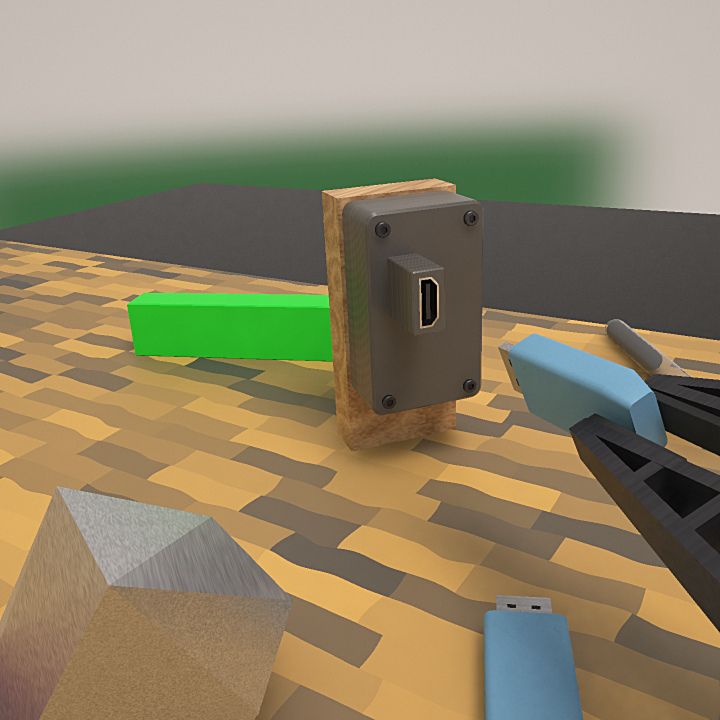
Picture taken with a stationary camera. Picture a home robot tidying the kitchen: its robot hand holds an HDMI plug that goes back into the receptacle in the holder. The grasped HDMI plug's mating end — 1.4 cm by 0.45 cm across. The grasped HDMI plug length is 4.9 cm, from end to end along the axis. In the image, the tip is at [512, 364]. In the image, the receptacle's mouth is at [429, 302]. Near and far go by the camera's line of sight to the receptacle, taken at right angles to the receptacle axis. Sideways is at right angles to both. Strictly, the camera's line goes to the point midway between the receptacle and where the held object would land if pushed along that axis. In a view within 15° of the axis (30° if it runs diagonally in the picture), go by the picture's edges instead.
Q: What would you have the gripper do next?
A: Swing the HDMI plug's back end 6° toward the bottom of the picture, pivoting on its tip. Turn it 20° clockwise, as seen from its back end. Move the HDMI plug 1.6 mm toward the top of the picture and 9.4 mm nearer to the camera. Then guide it straight in.
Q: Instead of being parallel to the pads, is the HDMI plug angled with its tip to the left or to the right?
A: Left
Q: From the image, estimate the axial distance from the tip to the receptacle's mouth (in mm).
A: 38.3 mm
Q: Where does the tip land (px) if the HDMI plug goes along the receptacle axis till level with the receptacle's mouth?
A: [448, 321]
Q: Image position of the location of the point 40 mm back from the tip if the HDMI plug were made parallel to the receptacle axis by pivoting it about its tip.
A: [606, 427]
